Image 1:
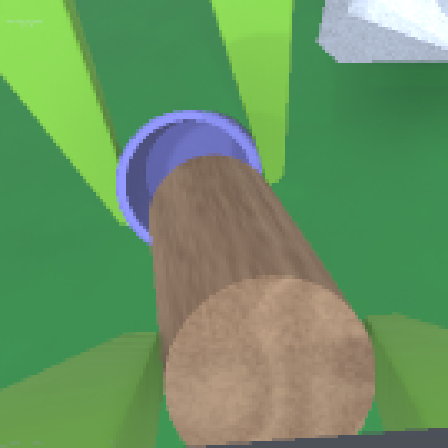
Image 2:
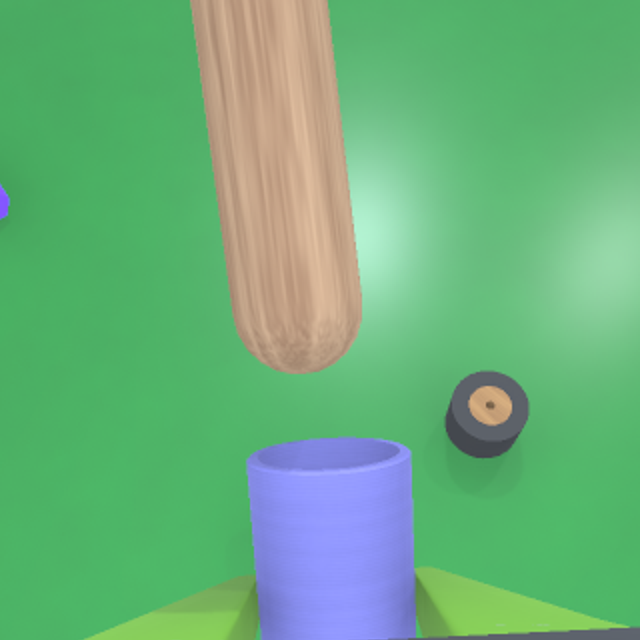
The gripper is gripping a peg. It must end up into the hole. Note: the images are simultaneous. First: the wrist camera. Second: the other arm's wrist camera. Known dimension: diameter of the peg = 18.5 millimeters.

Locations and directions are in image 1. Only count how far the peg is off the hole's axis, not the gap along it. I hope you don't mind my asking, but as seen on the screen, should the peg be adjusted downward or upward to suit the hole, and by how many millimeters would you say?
Upward, 3 mm

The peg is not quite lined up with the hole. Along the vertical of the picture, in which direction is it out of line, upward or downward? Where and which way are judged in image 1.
Downward

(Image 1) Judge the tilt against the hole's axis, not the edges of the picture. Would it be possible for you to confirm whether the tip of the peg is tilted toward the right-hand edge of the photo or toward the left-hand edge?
It is tilted toward the left-hand edge.

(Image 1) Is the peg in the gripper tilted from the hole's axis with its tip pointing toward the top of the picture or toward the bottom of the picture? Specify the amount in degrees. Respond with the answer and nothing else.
Up, 7°

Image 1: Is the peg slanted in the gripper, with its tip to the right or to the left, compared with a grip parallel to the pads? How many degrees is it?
Left, 5°

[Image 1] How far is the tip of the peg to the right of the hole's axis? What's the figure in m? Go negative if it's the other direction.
0.004

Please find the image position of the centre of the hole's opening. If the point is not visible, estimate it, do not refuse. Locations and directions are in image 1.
(189,183)

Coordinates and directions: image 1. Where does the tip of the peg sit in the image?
(209,206)

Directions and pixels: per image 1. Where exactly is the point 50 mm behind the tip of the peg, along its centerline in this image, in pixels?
(240,293)

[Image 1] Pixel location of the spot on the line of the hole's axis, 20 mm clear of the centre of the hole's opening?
(181,191)

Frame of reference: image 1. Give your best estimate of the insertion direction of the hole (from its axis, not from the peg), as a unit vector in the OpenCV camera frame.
[-0.04, -0.04, 1.00]

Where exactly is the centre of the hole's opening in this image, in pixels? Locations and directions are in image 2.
(328,452)

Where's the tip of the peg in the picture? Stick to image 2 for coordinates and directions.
(306,372)

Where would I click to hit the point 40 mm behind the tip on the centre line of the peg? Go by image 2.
(269,82)

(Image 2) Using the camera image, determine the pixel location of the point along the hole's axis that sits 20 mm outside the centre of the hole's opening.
(320,308)

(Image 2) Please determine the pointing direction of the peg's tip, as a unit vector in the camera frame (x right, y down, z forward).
[0.12, 0.99, 0.11]

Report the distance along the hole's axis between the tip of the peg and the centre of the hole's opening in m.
0.011 m

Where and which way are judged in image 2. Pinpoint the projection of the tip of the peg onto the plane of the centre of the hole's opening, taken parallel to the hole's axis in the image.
(310,448)

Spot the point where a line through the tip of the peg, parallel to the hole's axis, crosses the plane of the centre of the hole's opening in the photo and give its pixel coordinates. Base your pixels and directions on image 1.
(212,201)
